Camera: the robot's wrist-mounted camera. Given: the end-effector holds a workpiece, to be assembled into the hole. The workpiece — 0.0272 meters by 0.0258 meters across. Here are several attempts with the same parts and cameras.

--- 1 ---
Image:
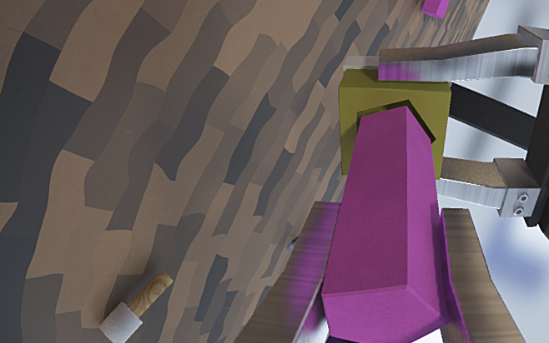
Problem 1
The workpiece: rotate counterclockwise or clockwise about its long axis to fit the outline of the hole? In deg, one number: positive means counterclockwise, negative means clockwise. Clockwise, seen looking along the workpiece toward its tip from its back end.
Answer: 0.0
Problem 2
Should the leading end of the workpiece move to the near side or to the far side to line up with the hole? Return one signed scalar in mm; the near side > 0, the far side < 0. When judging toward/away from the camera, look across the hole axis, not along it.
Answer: 0
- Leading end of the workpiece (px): (392, 137)

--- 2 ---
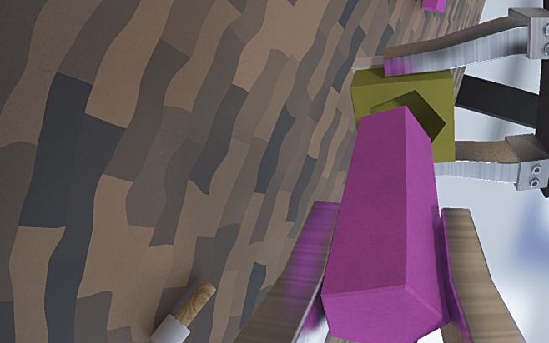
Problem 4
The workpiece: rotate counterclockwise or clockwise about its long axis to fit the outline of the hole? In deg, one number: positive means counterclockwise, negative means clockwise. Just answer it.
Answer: 7.4
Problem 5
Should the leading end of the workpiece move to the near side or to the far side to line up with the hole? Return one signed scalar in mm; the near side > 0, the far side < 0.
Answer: -2
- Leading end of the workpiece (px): (392, 137)

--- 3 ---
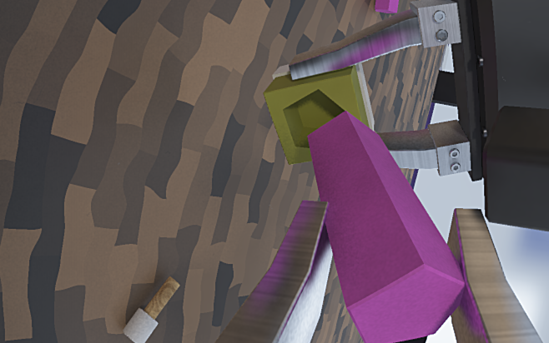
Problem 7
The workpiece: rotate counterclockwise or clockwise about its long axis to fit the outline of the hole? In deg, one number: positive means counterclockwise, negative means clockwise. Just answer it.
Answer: 0.0
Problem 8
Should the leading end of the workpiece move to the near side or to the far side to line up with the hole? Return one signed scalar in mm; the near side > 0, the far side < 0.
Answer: -7
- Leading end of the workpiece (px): (342, 145)

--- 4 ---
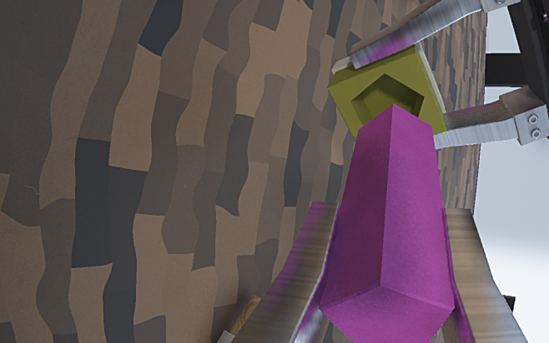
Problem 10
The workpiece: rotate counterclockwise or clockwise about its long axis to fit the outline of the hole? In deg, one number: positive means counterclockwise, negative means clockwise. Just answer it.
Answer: 0.2
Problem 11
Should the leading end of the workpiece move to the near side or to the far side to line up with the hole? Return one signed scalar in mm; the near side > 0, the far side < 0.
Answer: 1
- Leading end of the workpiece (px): (395, 137)

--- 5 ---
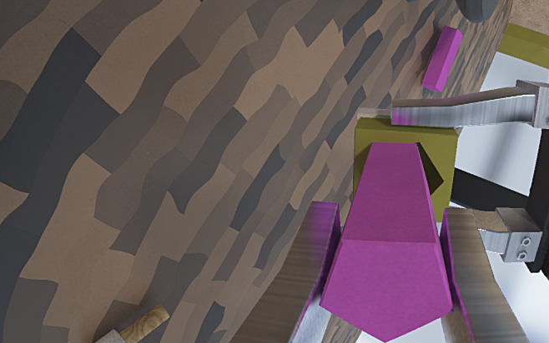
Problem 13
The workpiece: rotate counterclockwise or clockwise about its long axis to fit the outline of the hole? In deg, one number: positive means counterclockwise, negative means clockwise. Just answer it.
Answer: 16.0
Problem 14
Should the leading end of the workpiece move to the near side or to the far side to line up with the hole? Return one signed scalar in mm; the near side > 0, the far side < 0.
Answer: -4
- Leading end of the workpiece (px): (393, 170)

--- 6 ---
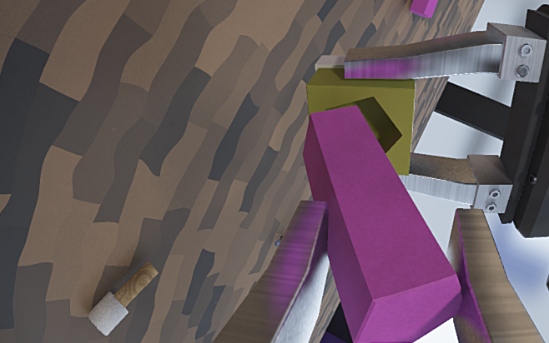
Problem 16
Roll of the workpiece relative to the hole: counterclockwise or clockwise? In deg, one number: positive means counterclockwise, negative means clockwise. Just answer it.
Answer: -14.9
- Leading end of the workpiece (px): (336, 136)

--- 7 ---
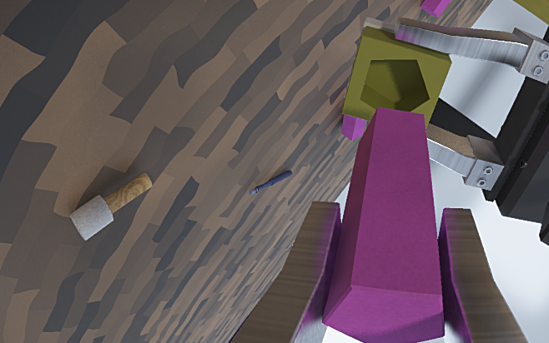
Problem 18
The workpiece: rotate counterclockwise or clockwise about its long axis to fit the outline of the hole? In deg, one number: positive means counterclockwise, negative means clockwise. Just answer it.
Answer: 10.1
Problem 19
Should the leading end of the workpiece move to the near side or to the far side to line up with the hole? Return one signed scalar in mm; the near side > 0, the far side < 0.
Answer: 8
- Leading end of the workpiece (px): (395, 137)
